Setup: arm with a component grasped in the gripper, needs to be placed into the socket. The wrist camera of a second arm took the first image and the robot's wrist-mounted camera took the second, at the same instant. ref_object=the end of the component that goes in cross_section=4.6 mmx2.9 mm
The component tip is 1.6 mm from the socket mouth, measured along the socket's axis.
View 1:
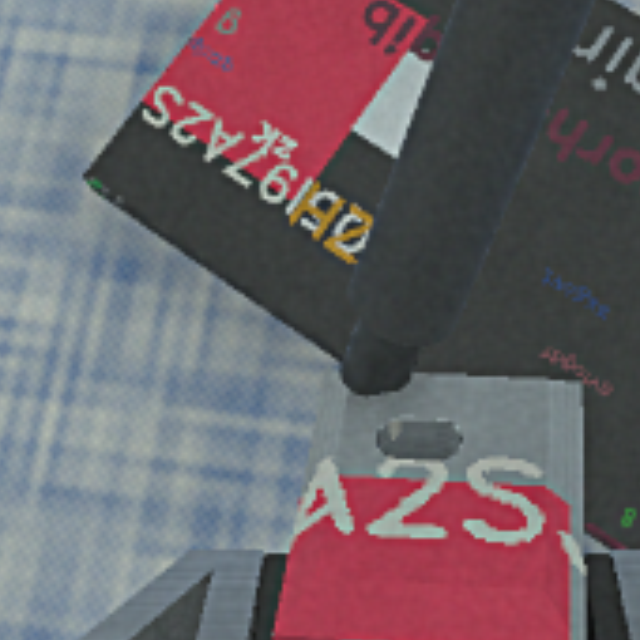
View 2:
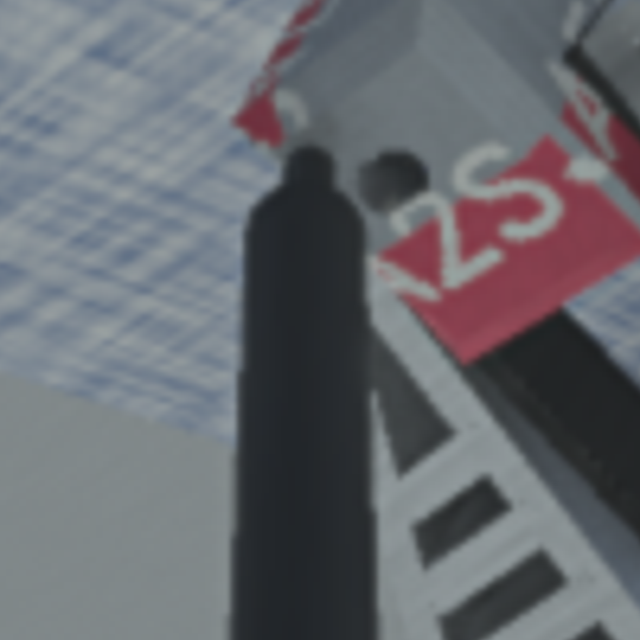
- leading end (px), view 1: (374, 375)
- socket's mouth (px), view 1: (418, 438)
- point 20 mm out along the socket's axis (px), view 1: (407, 152)
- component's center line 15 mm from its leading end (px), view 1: (445, 198)
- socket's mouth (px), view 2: (389, 181)
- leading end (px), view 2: (305, 179)
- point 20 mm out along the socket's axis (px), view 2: (281, 409)
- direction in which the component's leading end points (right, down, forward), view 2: [0.05, -0.33, 0.94]
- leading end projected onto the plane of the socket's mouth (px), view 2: (314, 164)
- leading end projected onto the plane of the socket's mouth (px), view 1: (375, 395)

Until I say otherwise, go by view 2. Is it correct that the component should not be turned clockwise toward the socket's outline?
No

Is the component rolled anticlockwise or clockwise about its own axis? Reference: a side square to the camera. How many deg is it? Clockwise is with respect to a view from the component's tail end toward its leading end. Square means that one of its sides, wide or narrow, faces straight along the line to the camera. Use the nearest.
15 degrees clockwise

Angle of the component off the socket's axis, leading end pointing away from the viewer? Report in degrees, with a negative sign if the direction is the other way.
15

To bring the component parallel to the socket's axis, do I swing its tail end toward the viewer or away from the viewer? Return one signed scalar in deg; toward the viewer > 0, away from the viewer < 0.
-15

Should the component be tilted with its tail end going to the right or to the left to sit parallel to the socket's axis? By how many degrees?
12 degrees left

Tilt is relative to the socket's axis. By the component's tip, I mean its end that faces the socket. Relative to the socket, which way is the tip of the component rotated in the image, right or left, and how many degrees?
Left, 12 degrees
